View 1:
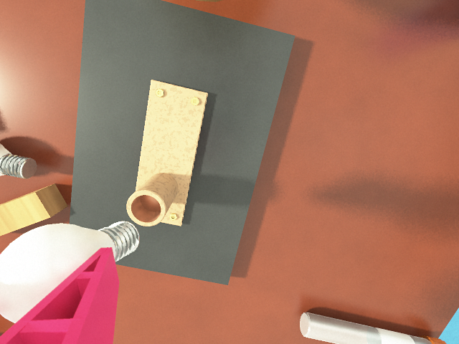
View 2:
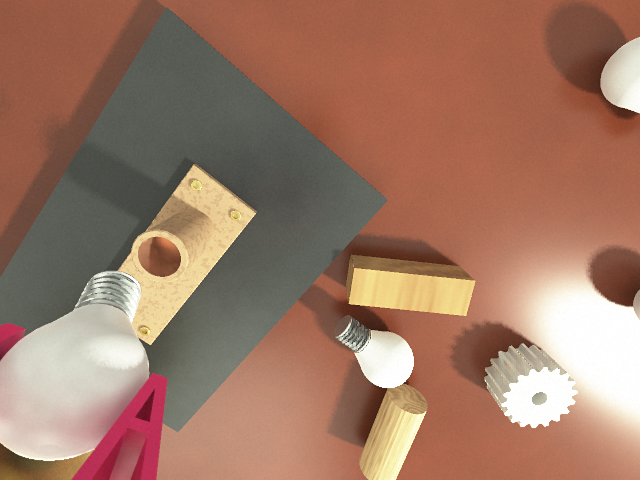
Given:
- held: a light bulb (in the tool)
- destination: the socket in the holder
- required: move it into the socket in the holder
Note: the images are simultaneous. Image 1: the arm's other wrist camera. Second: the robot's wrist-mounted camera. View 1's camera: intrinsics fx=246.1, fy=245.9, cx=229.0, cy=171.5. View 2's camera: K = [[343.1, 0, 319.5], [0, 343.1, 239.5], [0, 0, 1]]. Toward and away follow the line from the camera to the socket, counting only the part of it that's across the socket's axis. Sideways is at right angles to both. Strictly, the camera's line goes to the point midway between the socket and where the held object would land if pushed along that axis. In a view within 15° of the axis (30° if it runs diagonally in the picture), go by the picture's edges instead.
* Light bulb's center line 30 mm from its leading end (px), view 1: (40, 278)
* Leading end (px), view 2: (115, 288)
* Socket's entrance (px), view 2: (159, 257)
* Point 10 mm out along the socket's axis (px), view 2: (143, 269)
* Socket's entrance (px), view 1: (146, 209)
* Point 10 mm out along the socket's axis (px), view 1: (138, 218)
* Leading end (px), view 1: (126, 236)
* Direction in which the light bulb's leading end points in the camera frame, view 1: [0.30, -0.09, 0.95]
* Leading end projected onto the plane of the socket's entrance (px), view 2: (158, 255)
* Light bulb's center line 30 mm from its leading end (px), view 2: (68, 400)
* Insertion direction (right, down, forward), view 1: [-0.01, -0.26, 0.97]

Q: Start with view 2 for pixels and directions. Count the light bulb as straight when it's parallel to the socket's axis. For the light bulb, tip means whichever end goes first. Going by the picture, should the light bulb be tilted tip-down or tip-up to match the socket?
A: tip-down

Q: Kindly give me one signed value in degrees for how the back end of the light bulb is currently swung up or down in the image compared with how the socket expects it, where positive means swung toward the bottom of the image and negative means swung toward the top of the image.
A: +20°
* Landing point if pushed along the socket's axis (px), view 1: (147, 209)

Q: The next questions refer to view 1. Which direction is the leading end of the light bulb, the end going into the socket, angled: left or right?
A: right

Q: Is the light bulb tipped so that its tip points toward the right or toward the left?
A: Its tip points toward the right.

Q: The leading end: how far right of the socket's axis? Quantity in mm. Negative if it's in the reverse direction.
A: 0.5
